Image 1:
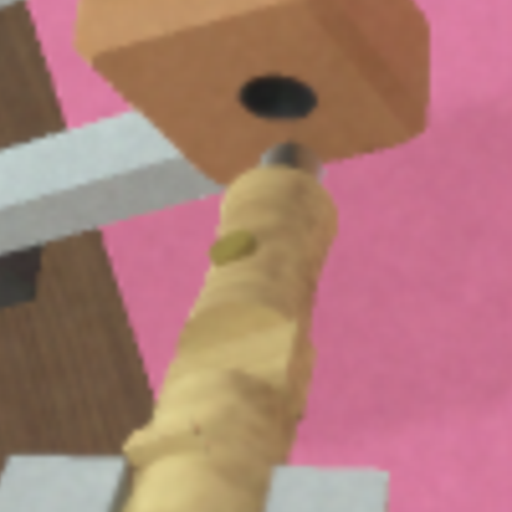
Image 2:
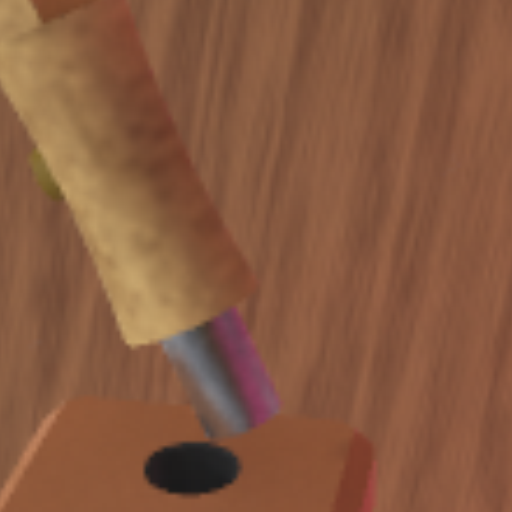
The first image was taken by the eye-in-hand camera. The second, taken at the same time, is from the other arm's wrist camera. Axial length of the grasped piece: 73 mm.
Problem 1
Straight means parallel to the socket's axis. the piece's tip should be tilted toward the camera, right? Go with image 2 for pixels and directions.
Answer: no
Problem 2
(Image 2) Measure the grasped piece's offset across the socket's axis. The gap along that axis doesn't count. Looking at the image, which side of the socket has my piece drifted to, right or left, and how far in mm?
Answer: Right, 5 mm
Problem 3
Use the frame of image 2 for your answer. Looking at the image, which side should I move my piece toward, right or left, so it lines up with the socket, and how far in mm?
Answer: Left, 5 mm
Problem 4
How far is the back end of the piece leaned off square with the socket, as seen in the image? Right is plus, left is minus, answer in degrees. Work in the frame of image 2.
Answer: -23.2°
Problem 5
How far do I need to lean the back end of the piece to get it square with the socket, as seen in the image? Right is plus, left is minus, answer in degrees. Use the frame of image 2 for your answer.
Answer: 23.2°
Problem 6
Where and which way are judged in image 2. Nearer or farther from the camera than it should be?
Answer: nearer
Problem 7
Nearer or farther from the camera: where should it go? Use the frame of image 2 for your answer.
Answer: farther
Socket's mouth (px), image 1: [277, 98]
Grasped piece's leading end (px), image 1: [292, 169]
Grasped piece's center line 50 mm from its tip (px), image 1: [223, 432]
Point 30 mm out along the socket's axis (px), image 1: [262, 331]
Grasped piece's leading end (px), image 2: [245, 421]
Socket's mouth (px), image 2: [192, 467]
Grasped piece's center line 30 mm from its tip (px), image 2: [95, 110]
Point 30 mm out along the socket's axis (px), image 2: [179, 167]
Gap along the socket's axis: 6 mm
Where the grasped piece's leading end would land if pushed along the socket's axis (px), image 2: [246, 477]
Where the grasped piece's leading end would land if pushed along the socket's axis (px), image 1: [295, 124]
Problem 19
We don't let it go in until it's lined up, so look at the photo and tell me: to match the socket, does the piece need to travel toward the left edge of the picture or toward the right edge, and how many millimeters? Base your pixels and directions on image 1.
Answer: Toward the left edge, 2 mm
